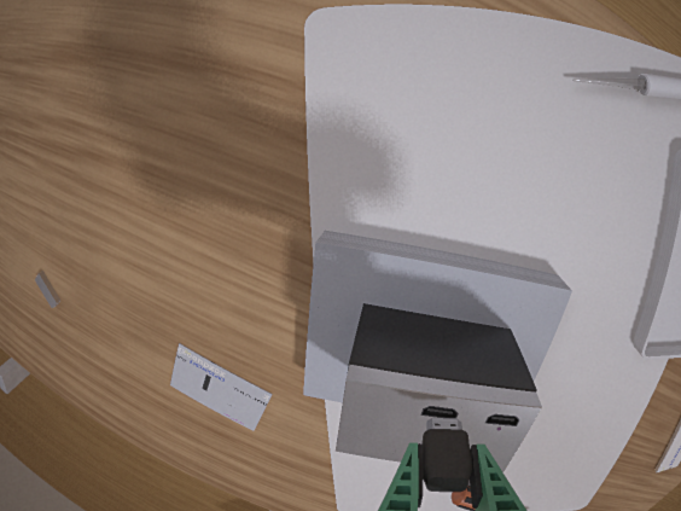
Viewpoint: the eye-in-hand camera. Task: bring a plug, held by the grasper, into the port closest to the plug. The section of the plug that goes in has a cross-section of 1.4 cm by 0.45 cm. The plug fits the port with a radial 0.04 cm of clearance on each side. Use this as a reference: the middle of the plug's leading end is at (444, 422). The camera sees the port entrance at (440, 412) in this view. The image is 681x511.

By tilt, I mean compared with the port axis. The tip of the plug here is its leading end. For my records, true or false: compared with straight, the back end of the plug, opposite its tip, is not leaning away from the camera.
True

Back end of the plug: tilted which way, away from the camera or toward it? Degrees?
Toward the camera, 3°

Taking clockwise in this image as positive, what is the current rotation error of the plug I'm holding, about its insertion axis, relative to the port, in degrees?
-9°

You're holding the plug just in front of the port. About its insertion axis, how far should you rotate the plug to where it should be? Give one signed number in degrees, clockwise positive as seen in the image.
+9°

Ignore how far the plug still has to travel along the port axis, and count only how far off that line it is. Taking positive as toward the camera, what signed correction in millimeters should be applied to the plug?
-4.9 mm
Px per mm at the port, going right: 2.3
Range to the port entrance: 16.0 cm
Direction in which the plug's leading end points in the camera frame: [0.13, -0.37, 0.92]
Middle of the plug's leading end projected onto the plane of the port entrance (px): (442, 404)
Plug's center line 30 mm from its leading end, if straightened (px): (448, 483)
